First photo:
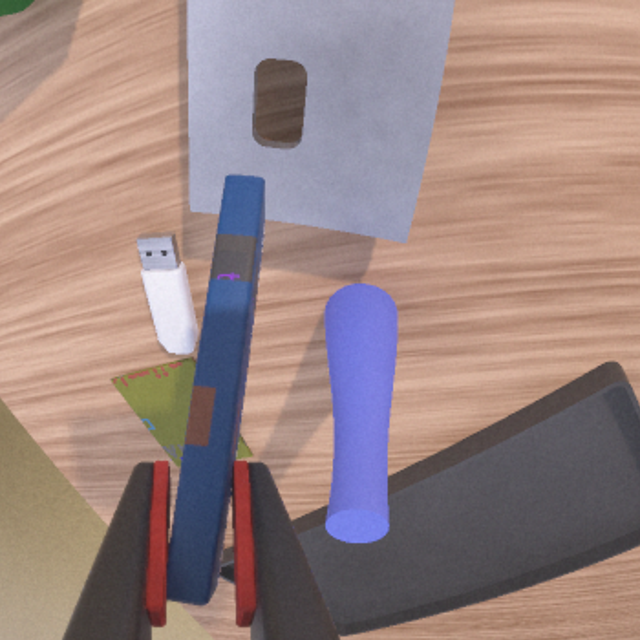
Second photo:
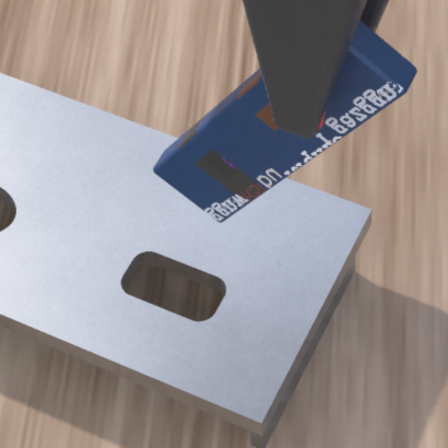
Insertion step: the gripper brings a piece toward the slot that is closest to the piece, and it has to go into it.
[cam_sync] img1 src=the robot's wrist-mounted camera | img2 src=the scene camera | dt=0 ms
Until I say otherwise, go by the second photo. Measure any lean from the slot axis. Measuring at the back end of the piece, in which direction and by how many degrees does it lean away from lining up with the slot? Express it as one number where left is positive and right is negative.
-28°
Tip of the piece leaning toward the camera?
No
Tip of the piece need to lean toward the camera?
Yes
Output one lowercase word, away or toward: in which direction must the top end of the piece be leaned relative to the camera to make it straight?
away
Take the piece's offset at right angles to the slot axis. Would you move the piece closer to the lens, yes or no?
No
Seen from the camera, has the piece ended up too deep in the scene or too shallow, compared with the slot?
Too shallow
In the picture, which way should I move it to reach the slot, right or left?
left
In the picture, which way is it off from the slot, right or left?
right
